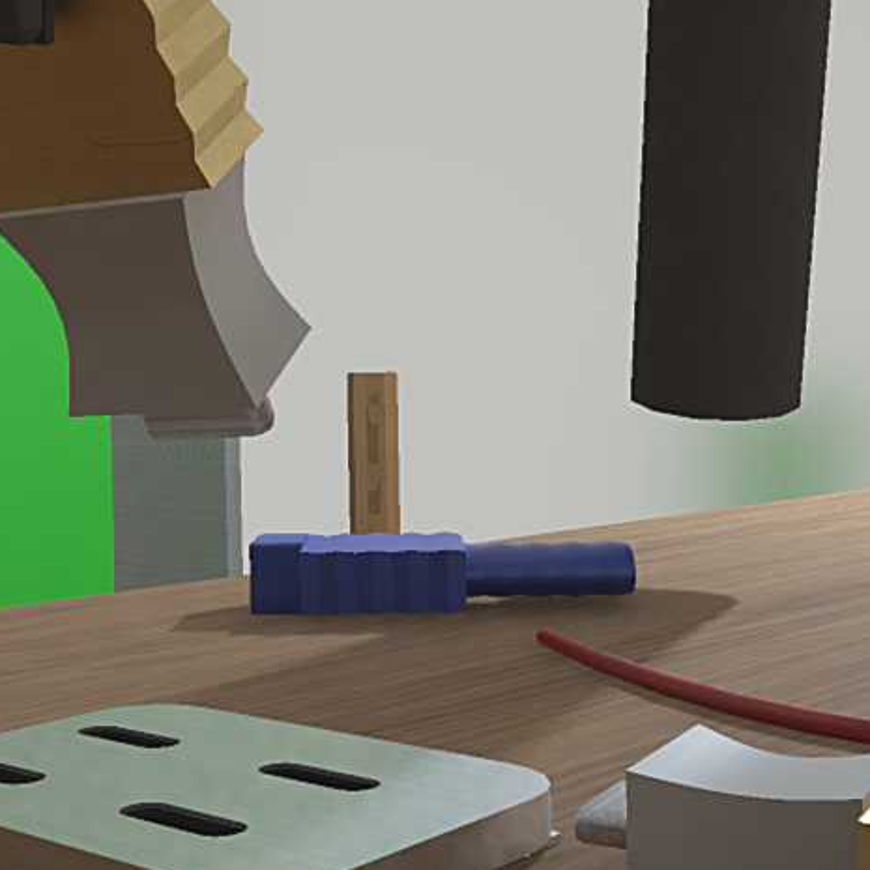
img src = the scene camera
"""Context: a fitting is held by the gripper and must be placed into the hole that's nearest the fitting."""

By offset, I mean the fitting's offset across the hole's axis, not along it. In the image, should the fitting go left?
Yes
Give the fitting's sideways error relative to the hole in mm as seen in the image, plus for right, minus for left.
+4.9 mm
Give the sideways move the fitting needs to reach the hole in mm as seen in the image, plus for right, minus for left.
-4.9 mm
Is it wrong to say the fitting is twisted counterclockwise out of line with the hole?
No
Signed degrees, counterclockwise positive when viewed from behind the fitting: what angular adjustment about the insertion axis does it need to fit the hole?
-17
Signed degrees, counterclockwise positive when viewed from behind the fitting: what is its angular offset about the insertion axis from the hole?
+17
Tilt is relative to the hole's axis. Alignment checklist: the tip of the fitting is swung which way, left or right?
right
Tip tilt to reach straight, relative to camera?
27° toward the camera.
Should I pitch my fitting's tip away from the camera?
No.
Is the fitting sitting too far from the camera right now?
No
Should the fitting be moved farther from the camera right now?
Yes
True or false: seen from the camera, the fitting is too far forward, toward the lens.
True
